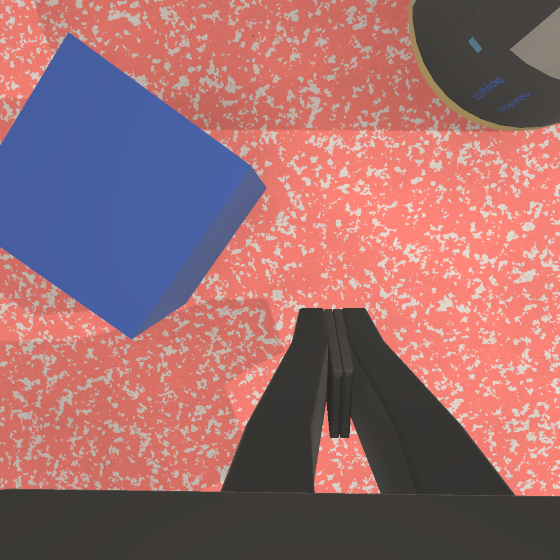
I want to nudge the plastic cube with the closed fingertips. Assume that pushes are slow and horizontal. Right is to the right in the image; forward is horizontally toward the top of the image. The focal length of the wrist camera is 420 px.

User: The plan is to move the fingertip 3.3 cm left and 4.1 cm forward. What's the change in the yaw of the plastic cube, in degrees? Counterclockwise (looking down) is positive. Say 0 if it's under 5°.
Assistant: 20
